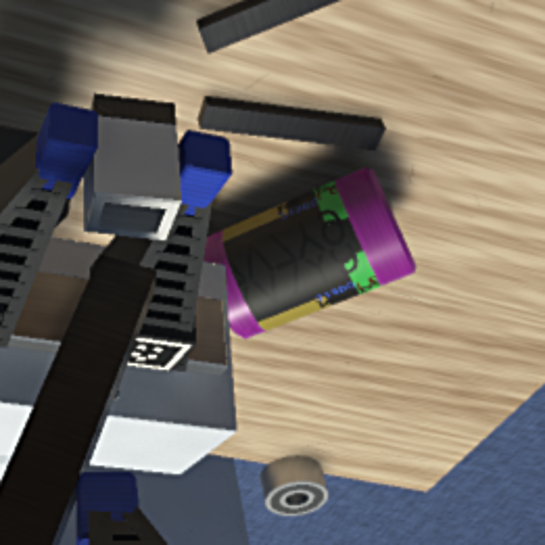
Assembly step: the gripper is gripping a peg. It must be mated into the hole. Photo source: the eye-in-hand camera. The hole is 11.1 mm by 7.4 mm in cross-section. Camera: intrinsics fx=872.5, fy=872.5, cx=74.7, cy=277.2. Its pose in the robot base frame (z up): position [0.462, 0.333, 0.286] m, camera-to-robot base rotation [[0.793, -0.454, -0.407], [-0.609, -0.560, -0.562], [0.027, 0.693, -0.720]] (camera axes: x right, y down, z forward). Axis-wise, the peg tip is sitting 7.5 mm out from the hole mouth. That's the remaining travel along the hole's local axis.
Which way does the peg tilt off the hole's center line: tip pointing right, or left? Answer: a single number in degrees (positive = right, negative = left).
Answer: 19

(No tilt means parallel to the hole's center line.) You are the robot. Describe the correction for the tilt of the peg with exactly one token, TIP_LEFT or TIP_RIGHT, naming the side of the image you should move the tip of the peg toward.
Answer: TIP_LEFT

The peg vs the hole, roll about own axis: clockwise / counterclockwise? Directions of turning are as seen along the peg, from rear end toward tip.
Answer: counterclockwise

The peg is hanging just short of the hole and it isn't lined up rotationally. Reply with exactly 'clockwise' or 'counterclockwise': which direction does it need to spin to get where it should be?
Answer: clockwise

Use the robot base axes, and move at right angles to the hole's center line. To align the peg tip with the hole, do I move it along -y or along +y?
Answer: +y

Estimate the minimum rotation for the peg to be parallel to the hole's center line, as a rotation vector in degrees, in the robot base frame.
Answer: [14, 13, 4]

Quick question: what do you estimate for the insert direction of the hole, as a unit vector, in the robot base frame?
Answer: [0.17, 0.15, -0.97]

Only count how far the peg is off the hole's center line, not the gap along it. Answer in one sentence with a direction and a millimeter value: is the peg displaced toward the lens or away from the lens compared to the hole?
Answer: It is displaced 6.5 mm away from the lens.

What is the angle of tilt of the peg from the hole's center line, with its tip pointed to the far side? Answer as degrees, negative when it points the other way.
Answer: 5

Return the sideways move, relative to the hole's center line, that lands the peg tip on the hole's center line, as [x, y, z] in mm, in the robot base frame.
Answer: [4.3, 4.7, 1.5]
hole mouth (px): (131, 218)
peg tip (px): (127, 273)
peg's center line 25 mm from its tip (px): (80, 389)
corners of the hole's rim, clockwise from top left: (104, 202), (166, 208), (157, 233), (97, 227)
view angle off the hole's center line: 53°
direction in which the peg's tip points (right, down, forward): [0.34, -0.75, 0.56]
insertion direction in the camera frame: [0.01, -0.84, 0.55]
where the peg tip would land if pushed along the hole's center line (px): (126, 239)
